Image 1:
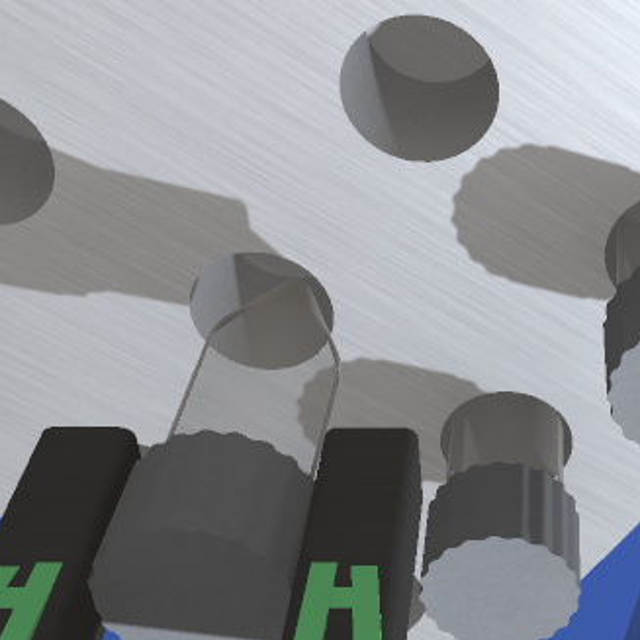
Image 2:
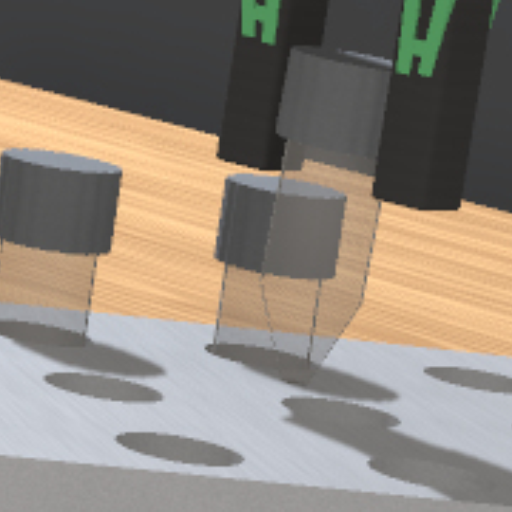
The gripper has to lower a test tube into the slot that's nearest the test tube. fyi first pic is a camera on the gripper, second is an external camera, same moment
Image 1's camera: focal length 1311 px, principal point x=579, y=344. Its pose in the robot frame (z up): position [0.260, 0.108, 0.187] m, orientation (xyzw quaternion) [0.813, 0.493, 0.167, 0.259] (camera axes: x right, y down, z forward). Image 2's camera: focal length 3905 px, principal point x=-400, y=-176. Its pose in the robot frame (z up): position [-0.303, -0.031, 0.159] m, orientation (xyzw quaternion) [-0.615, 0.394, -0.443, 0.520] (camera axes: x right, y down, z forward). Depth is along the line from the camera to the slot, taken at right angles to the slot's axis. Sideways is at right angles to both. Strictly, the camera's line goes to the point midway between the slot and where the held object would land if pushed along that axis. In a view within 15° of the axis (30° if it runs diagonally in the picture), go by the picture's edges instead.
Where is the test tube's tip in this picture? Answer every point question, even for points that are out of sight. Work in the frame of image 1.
x=296, y=292
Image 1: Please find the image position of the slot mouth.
x=262, y=312
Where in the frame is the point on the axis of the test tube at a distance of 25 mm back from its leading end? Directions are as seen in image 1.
x=255, y=416
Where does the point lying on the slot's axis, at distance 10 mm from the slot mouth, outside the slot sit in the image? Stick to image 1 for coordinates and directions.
x=248, y=356
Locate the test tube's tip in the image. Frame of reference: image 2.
x=293, y=382
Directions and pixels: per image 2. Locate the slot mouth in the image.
x=340, y=412
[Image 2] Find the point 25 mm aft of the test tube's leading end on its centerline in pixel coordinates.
x=322, y=231
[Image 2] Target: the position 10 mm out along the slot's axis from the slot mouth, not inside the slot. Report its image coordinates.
x=350, y=351
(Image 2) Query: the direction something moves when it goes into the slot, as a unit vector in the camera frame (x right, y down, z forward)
[-0.14, 0.99, 0.07]
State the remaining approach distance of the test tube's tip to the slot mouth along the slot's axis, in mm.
3.7 mm
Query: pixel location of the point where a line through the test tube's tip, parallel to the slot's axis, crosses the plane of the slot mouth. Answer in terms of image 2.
x=290, y=405
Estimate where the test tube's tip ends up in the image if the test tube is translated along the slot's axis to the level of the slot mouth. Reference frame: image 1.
x=300, y=276
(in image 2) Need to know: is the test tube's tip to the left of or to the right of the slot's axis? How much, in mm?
left, 8.0 mm
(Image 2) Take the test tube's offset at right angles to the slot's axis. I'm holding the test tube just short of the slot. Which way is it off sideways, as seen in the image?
Left.
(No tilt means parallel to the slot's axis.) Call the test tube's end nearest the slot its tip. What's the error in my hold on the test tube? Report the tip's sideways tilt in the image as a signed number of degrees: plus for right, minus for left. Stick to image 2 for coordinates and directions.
-2°
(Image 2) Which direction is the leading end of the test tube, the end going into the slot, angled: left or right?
left
